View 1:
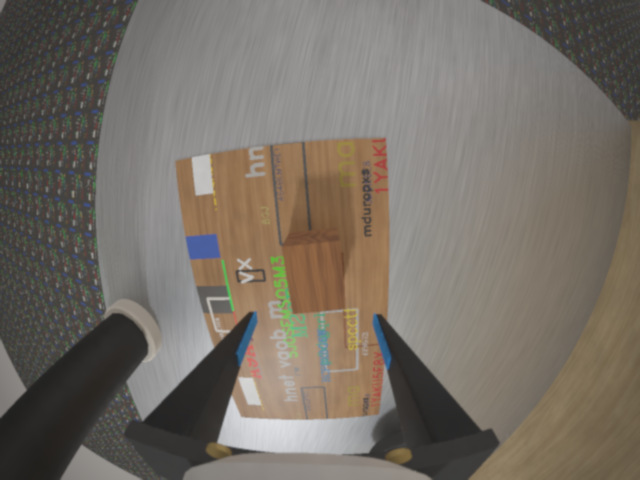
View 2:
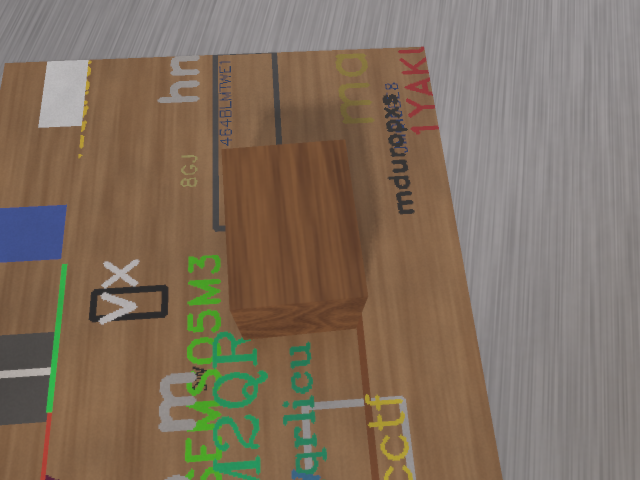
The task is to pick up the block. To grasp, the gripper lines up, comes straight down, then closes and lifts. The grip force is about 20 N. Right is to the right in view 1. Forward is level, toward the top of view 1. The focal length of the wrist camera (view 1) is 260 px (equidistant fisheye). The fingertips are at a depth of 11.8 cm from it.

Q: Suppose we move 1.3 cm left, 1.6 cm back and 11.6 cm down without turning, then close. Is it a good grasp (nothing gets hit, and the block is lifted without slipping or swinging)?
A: No
